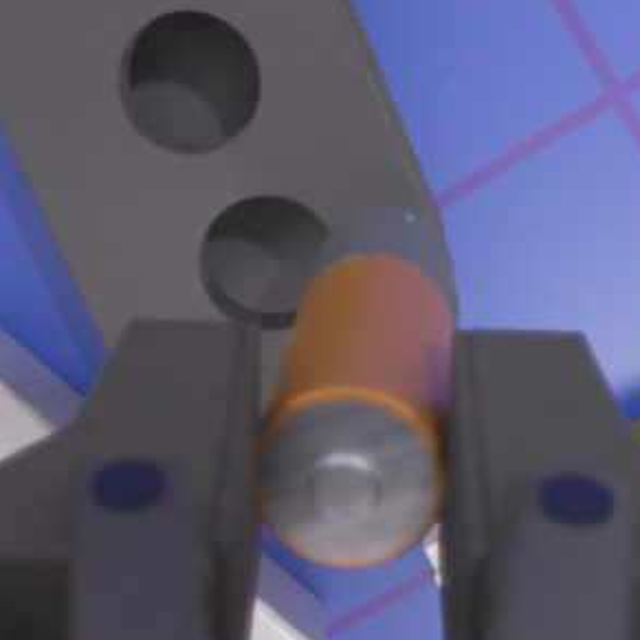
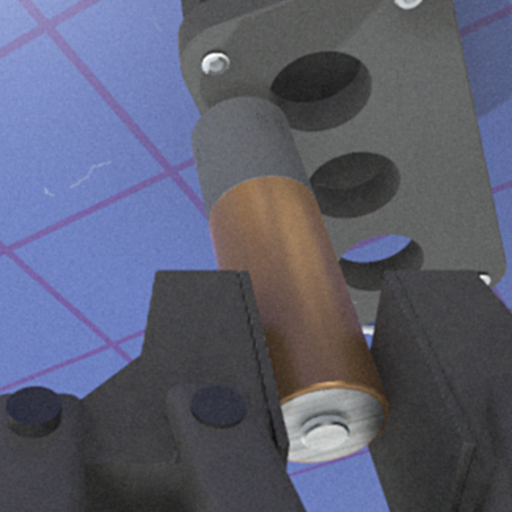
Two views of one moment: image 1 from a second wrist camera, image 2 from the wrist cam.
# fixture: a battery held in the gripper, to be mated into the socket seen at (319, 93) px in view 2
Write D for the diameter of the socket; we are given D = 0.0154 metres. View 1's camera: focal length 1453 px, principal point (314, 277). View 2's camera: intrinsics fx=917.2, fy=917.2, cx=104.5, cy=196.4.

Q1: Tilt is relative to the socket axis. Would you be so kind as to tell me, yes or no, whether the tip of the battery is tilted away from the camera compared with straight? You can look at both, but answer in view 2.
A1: Yes
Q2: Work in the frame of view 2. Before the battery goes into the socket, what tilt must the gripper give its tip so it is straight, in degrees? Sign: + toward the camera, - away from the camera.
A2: +2°
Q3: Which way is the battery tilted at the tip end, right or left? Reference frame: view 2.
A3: Left
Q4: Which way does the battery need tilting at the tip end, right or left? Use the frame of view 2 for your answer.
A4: Right
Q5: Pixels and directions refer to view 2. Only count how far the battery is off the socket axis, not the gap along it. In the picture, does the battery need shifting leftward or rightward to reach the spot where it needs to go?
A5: It needs shifting rightward.
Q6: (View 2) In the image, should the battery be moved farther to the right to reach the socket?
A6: Yes
